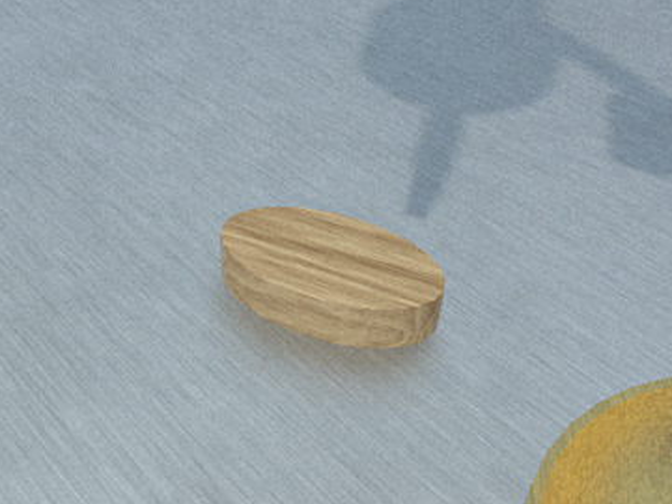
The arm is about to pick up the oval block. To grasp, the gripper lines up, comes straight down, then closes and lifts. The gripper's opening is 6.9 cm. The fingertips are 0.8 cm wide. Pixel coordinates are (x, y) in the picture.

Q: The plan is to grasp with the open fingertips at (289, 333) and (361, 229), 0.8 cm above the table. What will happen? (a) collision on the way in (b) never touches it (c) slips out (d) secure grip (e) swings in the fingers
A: d
